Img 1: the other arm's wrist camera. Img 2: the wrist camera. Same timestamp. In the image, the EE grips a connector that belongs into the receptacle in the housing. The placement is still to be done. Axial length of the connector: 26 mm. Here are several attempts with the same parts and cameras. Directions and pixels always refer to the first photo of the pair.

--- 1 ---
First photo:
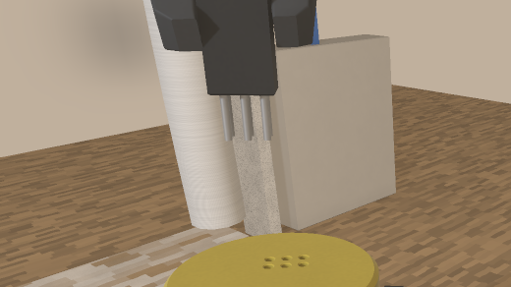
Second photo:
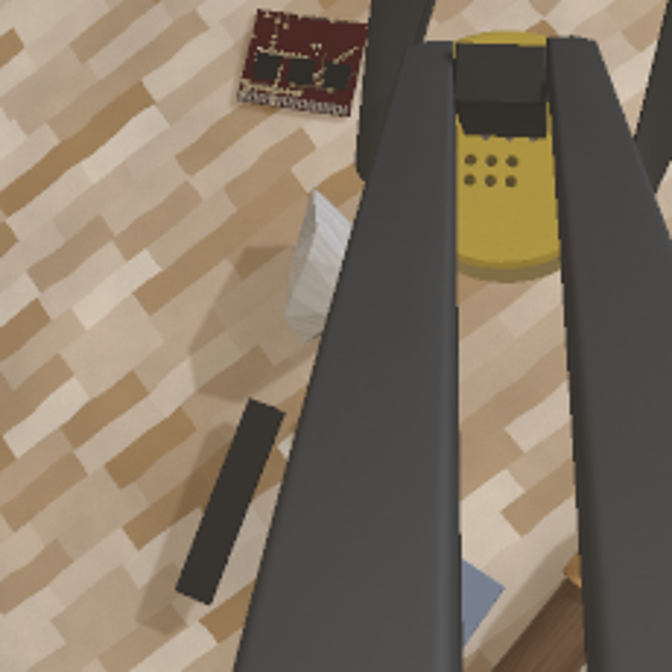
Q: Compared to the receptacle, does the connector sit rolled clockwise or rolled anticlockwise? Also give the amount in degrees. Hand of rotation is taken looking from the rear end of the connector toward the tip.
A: 0°
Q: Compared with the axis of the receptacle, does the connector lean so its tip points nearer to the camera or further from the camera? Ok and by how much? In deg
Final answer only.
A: nearer, 2°
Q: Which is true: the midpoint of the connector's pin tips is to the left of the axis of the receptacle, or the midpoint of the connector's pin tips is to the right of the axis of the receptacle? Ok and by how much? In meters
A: left, 0.004 m
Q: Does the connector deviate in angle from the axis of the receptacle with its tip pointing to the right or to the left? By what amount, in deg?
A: left, 2°
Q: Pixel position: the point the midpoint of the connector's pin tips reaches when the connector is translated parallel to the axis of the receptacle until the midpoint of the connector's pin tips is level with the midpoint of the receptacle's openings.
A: [266, 263]

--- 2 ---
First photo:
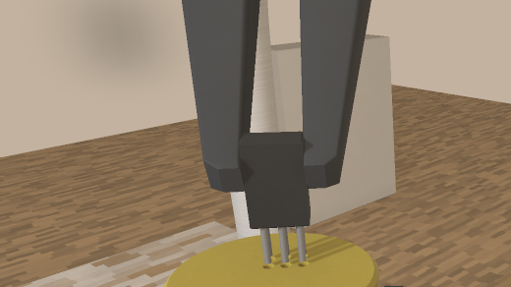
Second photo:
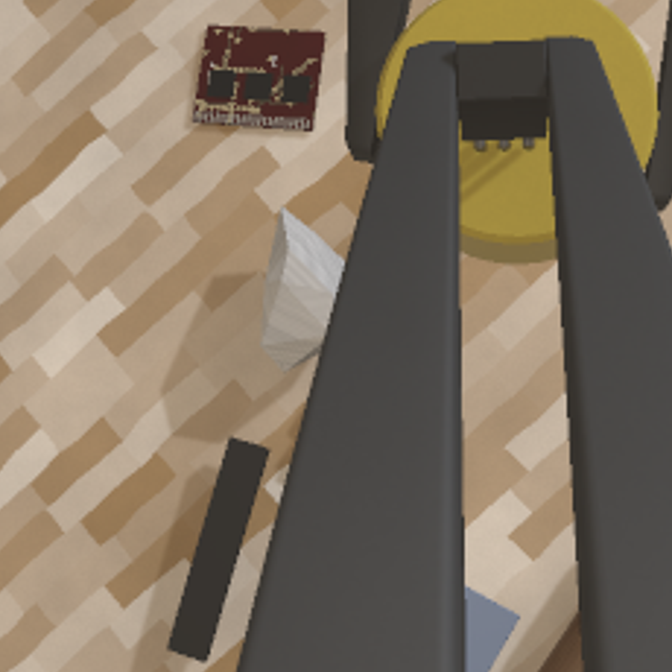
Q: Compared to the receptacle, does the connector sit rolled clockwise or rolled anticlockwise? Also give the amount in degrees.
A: 0°
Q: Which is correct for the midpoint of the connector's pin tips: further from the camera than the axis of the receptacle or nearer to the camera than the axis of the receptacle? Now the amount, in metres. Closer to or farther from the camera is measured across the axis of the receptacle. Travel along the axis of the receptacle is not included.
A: 0.000 m
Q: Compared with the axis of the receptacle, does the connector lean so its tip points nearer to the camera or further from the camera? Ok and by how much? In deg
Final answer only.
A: 0°
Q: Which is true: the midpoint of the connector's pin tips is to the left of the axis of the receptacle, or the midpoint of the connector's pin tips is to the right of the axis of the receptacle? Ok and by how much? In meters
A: 0.000 m
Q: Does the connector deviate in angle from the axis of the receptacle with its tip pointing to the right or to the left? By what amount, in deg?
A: 0°
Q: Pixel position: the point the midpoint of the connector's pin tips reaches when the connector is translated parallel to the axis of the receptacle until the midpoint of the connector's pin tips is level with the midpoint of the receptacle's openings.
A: [286, 261]
